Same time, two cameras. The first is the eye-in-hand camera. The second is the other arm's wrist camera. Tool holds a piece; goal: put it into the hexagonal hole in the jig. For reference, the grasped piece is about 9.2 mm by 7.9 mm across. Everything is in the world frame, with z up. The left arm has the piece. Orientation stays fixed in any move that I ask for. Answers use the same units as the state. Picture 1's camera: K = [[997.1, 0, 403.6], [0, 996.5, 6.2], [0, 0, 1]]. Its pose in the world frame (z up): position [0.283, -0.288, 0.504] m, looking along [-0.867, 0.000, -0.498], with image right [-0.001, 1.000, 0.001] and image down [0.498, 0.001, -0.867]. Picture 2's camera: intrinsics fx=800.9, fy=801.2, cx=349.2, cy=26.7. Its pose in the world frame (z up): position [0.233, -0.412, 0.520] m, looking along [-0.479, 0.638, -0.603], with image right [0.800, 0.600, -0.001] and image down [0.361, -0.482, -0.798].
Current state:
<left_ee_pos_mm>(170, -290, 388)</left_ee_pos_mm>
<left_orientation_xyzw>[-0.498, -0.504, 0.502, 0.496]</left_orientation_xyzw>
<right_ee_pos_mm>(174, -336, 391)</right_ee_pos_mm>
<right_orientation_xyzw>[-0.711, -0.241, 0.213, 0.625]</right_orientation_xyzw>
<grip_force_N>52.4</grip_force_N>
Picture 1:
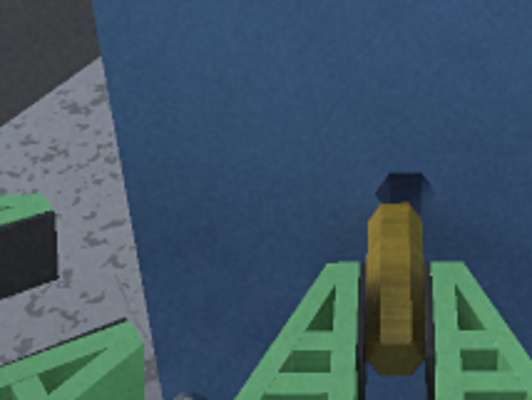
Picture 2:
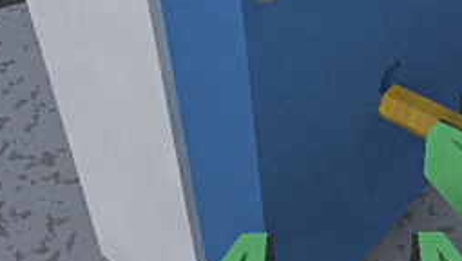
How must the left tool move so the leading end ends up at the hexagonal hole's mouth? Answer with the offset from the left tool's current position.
(0, 2, 5)
